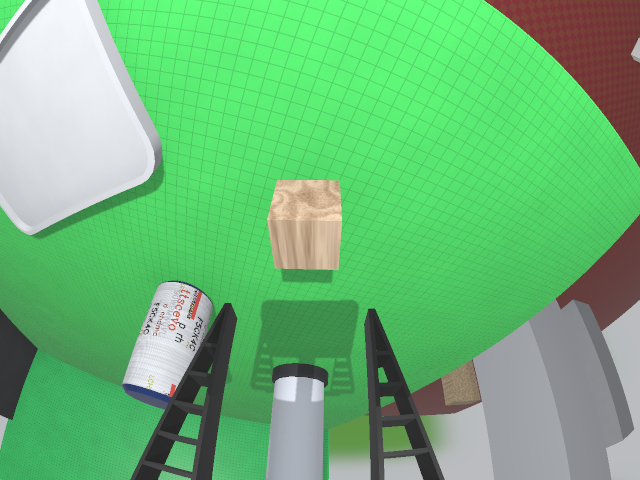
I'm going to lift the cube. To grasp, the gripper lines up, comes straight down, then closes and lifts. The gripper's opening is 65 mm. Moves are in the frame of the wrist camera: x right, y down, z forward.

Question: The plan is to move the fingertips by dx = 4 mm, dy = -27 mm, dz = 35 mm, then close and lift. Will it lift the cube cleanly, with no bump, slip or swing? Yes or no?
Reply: No
